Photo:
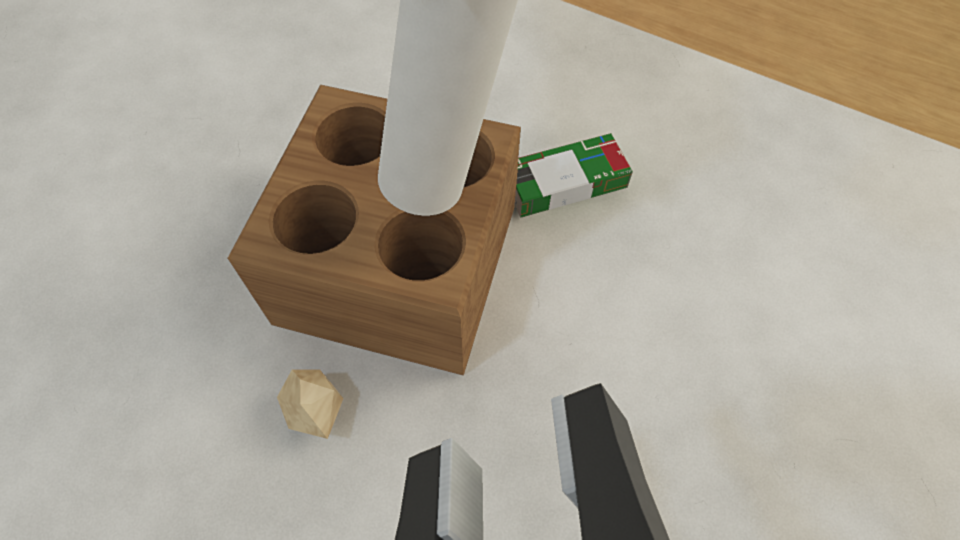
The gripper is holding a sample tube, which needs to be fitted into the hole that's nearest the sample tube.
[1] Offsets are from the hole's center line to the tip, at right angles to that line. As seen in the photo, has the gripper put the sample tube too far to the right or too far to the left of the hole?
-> It has put it too far to the right.

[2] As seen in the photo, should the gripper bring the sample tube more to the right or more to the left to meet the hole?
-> It should bring it more to the left.

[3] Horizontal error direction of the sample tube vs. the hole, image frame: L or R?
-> R

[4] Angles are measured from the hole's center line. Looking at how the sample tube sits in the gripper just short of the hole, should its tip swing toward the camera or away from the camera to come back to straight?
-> Its tip should swing 2° away from the camera.

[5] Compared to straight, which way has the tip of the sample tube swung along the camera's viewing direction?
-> Toward the camera

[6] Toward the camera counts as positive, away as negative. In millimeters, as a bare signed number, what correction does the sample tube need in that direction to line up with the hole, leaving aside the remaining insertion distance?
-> 5.0

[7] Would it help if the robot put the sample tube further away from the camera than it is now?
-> No

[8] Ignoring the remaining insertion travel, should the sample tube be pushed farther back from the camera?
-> No.

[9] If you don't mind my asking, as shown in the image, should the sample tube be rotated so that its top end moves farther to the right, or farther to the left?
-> Its top end should move 12° farther to the left.

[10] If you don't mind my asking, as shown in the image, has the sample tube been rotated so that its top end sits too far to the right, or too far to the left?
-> Its top end sits 12° too far to the right.
